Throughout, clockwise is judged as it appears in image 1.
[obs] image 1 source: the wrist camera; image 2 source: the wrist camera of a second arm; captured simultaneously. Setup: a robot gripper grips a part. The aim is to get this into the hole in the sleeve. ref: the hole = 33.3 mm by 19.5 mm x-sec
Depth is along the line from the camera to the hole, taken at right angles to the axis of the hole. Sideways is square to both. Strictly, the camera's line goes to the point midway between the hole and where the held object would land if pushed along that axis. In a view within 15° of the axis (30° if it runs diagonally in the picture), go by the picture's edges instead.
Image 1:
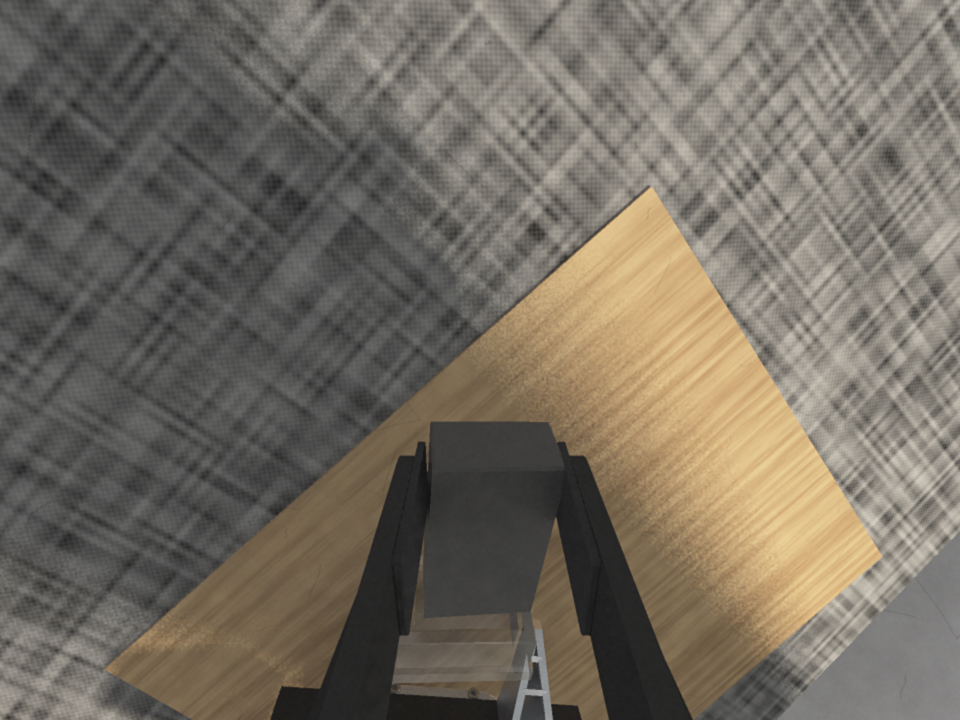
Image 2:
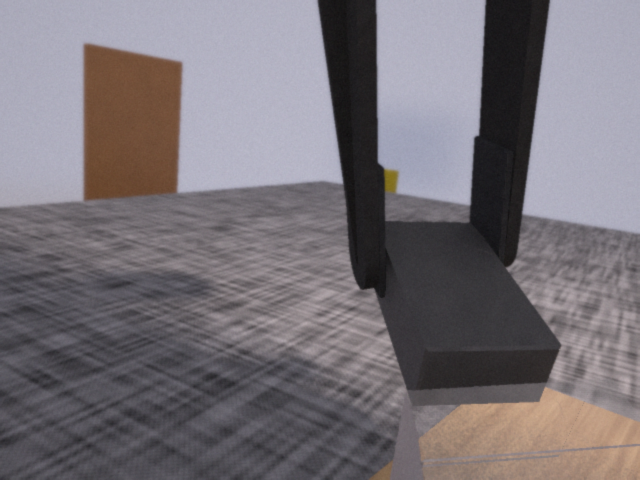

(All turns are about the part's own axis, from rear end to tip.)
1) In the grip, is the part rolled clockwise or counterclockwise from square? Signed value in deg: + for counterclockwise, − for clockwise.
7
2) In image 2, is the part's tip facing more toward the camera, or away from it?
toward
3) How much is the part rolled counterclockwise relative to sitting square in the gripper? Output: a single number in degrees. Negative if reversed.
7
